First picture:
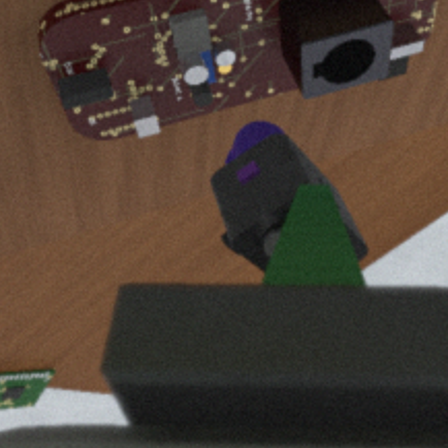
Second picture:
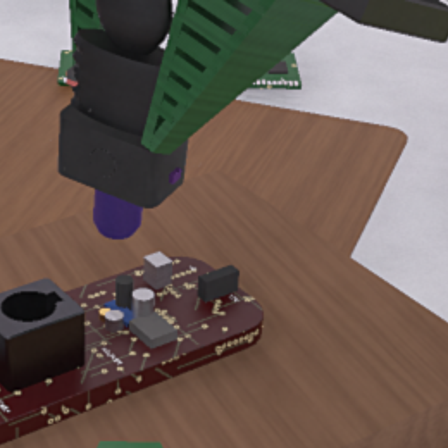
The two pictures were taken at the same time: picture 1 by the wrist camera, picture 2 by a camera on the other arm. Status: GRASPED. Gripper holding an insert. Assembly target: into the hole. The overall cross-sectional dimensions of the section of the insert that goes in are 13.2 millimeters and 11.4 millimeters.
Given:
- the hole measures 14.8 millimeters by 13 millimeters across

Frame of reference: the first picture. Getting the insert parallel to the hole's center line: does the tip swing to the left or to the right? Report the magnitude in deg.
2° right
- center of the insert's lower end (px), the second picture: (116, 228)
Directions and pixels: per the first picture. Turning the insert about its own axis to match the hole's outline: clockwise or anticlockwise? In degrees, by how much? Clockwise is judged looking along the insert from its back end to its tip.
26° clockwise
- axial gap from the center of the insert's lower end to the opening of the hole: 12.2 mm
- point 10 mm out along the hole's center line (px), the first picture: (366, 93)
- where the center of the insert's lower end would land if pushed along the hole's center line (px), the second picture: (115, 272)
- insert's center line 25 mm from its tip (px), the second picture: (123, 134)
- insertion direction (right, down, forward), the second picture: [0.00, 0.78, 0.62]
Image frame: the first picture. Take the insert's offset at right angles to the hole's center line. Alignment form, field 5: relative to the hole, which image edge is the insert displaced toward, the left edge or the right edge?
Left edge
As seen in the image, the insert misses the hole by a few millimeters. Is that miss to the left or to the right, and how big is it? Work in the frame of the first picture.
To the left, 24.3 mm
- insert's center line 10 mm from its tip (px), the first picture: (270, 171)
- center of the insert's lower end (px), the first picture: (255, 137)
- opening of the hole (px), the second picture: (28, 306)
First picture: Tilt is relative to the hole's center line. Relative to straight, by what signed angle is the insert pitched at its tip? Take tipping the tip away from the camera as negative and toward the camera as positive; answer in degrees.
-5°
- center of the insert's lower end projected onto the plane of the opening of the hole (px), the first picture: (239, 96)
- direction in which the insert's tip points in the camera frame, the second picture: [-0.05, 0.73, 0.69]
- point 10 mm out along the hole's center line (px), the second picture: (27, 269)
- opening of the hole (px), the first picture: (348, 62)
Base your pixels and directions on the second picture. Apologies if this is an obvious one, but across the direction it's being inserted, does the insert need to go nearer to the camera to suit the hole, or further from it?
nearer
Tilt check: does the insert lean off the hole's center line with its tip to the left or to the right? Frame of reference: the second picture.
left
